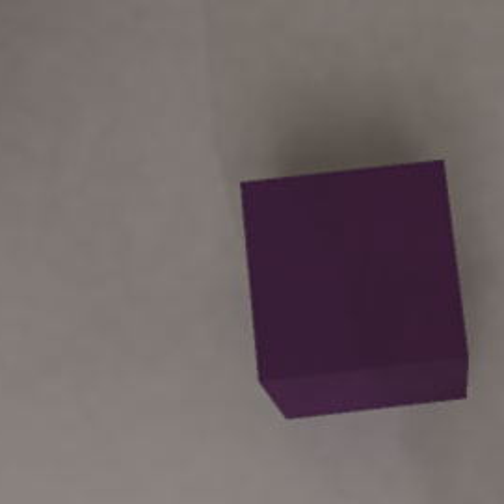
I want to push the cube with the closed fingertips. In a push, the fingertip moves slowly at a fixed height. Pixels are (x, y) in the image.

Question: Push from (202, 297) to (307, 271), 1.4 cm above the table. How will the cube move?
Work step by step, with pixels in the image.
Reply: In the image, it goes mostly right.
The center of mass is at (360, 297). Projected to the push's height, it's at (363, 309).
The push's line passes above the center of mass.
Pushing right, above the center of mass, turns it clockwise.
Answer: It slides, and turns clockwise by about 25° (seen from above).
